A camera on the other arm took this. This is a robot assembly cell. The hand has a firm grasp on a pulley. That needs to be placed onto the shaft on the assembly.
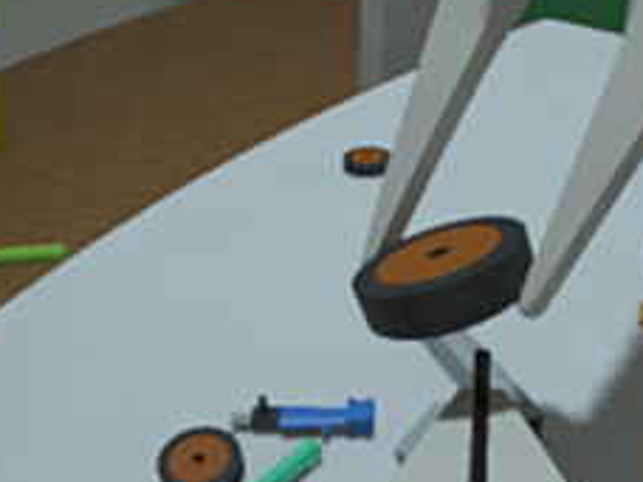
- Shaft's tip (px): (482,352)
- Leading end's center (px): (452,295)
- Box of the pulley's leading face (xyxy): [369, 256, 539, 343]
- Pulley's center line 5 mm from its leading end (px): (445,274)
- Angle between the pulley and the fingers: 55°
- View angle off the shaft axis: 66°
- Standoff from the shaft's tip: 11.5 mm
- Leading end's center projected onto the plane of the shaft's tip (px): (451,346)
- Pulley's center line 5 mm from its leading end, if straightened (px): (452,272)
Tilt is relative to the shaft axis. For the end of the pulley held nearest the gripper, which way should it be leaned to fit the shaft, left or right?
right
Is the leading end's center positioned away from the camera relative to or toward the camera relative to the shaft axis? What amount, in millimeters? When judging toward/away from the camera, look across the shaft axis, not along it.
Away, 2.5 mm
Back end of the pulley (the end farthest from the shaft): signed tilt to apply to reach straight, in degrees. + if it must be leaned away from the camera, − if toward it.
5°
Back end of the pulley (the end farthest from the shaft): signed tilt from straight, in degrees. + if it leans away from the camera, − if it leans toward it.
-5°
